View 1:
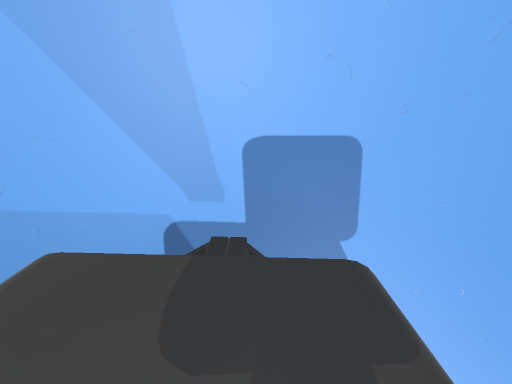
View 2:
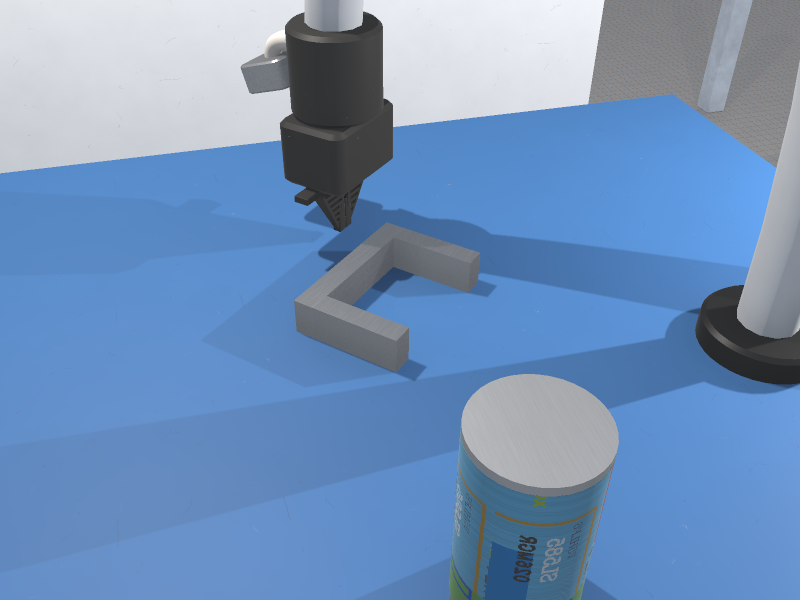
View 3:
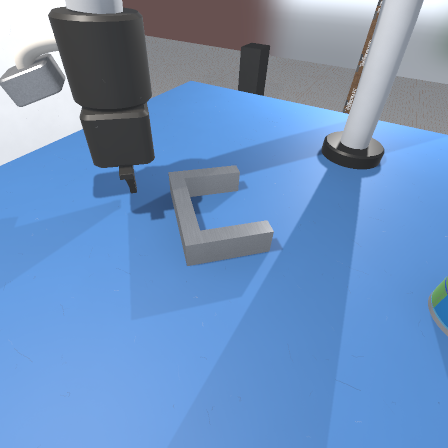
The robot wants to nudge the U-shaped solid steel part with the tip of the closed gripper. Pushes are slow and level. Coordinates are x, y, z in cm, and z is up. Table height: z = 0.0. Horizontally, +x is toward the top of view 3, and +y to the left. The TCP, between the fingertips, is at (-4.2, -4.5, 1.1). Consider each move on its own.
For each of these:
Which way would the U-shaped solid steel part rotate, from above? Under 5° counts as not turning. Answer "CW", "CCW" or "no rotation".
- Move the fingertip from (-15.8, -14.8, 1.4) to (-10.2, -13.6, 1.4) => no rotation
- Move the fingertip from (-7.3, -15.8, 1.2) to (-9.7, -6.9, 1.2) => no rotation
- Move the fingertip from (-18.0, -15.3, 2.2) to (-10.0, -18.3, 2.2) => CCW
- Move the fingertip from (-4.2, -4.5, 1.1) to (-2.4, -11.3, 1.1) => CW
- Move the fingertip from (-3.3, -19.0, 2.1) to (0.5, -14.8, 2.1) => CCW
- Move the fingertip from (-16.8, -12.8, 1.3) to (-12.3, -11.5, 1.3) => CW
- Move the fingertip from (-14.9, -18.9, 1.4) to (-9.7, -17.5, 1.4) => CCW
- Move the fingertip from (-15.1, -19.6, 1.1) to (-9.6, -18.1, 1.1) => CCW
